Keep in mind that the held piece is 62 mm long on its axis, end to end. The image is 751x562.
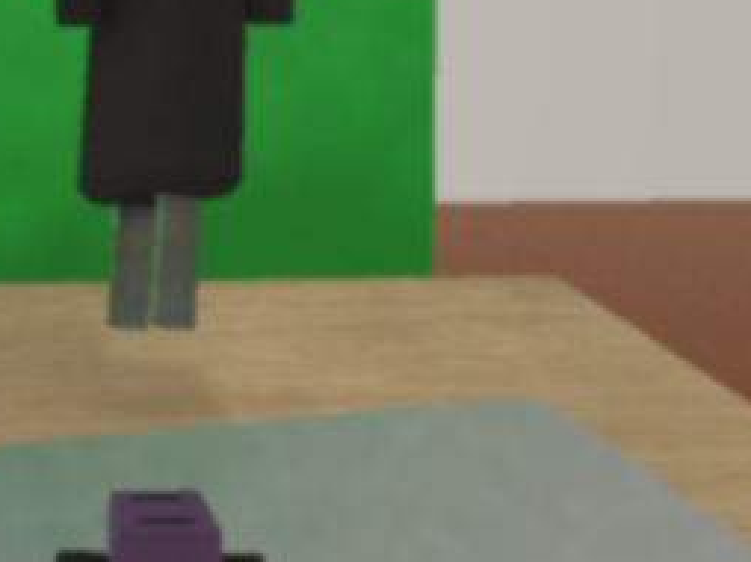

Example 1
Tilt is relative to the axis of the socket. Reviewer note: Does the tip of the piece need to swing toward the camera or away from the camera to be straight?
The tip needs to swing 6° away from the camera.
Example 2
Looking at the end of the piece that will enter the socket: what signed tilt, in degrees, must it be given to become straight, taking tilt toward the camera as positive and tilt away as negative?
-6°
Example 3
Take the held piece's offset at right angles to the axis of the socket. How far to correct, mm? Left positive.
-1.7 mm
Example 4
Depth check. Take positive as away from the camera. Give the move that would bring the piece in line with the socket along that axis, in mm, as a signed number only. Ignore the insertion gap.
-4.2
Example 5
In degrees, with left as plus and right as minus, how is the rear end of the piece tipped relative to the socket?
-2°
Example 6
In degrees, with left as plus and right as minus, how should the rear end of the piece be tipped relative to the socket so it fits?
+2°
